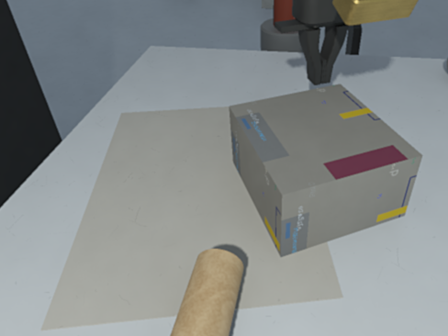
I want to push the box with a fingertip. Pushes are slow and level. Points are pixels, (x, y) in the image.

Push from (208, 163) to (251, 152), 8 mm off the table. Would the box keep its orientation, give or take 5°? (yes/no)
no

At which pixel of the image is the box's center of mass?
(314, 159)
